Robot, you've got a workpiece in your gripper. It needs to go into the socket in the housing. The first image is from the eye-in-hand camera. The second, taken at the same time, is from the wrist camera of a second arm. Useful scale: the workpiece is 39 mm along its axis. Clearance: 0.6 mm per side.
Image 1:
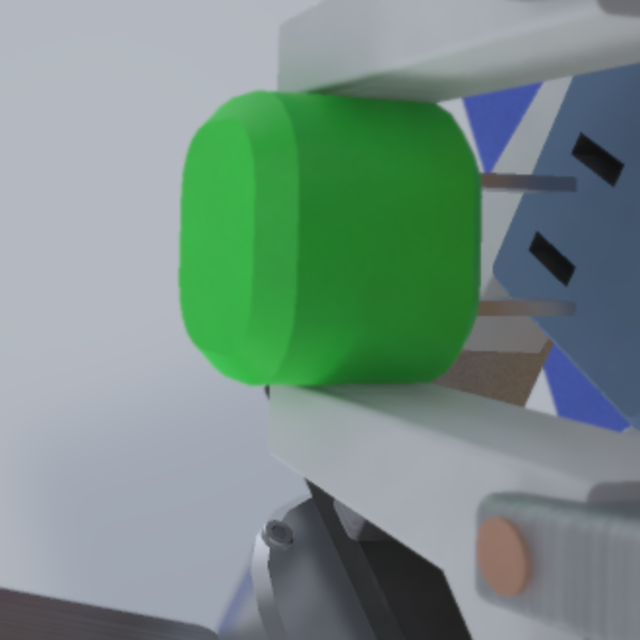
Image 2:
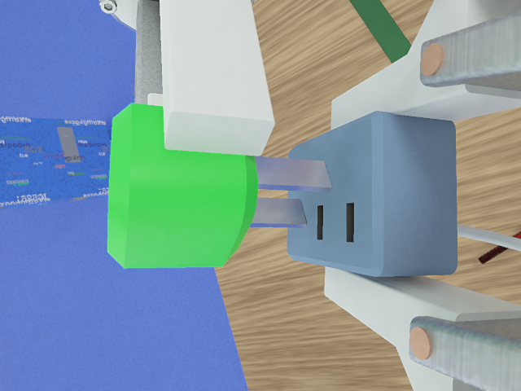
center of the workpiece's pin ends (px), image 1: (556, 246)
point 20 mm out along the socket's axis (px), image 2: (240, 220)
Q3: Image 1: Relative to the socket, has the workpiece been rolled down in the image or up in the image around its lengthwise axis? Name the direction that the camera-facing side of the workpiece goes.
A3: up
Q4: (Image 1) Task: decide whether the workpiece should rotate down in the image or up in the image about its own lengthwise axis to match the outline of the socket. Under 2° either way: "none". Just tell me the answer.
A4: down
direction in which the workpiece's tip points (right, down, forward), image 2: [0.95, 0.04, 0.32]
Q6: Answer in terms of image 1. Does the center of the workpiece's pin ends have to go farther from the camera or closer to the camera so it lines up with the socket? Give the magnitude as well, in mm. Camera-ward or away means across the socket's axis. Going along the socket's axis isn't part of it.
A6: farther, 3.7 mm
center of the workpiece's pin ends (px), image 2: (315, 196)
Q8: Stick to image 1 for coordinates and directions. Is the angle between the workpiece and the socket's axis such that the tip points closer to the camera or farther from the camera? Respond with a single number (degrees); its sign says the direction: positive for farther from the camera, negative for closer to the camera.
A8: 0
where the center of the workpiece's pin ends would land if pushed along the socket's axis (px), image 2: (337, 197)
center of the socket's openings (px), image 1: (573, 210)
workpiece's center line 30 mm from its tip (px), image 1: (296, 238)
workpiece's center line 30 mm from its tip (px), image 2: (161, 189)
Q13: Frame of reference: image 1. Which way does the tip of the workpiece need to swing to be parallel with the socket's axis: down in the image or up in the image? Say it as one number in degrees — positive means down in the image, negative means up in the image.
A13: 0
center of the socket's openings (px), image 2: (334, 222)
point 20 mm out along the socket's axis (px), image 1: (412, 203)
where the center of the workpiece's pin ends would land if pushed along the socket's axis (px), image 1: (597, 247)
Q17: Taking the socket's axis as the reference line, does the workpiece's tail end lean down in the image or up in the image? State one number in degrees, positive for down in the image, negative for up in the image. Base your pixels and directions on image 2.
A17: 0
